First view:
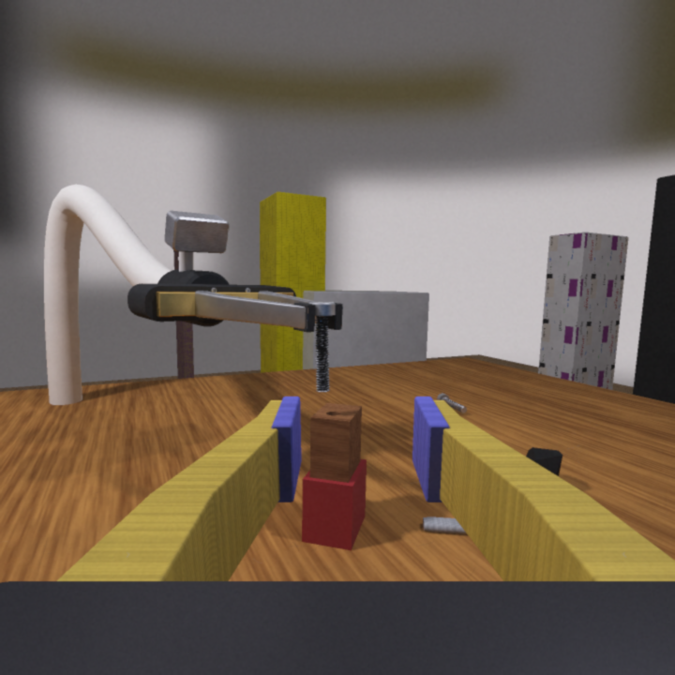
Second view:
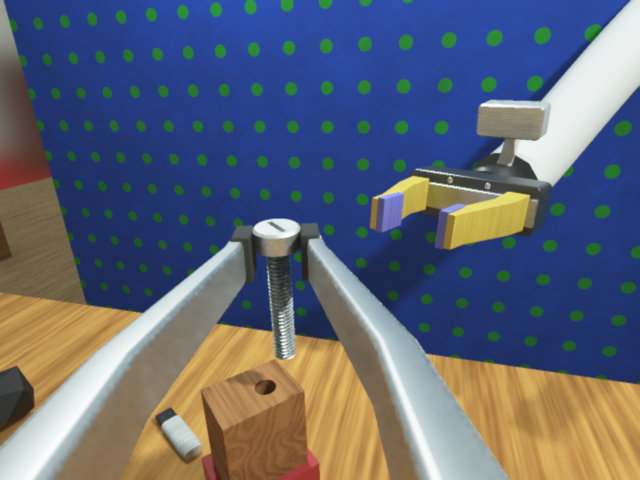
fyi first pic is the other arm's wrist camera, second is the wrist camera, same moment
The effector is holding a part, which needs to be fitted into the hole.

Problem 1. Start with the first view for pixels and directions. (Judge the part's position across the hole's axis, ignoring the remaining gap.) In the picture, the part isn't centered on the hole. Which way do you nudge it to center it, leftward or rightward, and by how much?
Rightward, 8 mm
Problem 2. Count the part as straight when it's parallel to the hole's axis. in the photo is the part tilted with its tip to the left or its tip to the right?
right
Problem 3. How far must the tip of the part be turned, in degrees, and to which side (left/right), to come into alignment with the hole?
2 degrees, left
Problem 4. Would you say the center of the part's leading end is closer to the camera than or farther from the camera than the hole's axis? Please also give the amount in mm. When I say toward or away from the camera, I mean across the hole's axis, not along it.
Closer, 7 mm
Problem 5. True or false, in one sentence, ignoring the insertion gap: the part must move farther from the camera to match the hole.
True, it must move farther from the camera.
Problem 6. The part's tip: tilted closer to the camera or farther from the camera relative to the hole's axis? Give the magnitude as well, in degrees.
Closer, 2°
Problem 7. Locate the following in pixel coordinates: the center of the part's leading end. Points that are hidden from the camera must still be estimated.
[322, 391]
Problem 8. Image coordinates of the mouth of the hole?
[333, 413]
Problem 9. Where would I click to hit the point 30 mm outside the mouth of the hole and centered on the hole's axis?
[333, 373]
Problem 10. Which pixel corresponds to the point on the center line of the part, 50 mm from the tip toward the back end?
[321, 321]
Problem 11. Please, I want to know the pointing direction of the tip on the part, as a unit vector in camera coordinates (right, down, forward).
[0.01, 0.99, 0.11]
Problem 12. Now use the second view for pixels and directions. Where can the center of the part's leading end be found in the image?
[285, 353]
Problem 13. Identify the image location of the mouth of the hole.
[265, 387]
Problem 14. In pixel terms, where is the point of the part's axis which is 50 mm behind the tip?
[278, 255]
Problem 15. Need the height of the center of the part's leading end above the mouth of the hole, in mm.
19 mm
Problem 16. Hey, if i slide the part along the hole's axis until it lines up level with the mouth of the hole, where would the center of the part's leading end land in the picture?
[287, 386]
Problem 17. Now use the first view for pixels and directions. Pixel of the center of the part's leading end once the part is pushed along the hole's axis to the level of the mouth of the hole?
[322, 416]
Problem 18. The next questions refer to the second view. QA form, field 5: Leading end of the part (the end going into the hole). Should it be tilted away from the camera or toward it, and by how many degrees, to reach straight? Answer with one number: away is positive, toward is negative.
-2°
